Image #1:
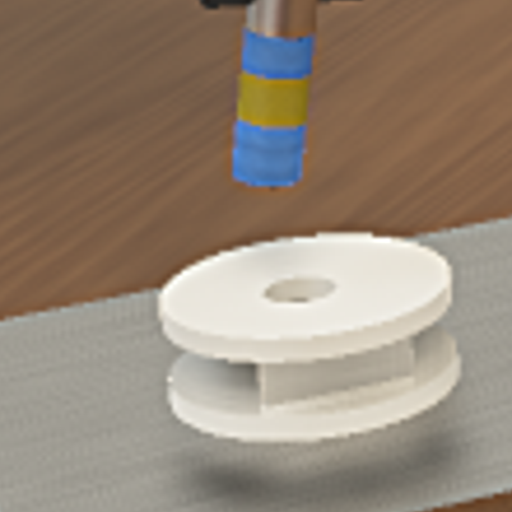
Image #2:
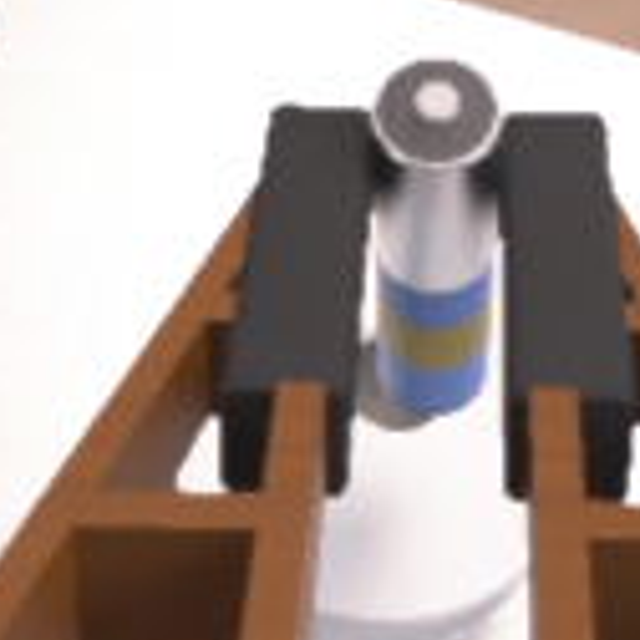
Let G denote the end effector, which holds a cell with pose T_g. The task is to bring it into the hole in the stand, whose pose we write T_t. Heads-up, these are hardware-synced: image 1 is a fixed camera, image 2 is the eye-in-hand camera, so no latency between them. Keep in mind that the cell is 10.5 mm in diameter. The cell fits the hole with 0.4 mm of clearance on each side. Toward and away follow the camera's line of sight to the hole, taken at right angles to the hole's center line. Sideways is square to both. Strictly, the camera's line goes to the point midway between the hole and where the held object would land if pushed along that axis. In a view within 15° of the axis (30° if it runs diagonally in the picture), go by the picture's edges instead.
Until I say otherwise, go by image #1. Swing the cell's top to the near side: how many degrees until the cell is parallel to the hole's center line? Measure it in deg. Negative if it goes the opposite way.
0
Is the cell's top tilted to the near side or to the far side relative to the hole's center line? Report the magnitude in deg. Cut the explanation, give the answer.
0°
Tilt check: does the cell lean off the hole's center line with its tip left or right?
left
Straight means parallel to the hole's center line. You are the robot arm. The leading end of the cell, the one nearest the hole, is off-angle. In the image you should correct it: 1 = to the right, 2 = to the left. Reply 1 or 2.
1
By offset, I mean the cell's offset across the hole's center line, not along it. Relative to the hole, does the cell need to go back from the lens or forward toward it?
Forward toward the lens, 4 mm.
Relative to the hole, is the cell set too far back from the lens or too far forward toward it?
Too far back from the lens, 4 mm.
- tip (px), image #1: (266,177)
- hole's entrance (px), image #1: (299,289)
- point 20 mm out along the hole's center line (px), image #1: (287,168)
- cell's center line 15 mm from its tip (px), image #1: (275,85)
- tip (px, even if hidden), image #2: (433,364)
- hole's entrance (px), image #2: (397,376)
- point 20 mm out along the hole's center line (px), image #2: (429,297)
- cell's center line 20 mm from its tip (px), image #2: (435,258)
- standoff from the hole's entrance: 17 mm
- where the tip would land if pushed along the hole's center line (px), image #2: (405,430)
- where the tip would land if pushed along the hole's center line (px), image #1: (276,282)
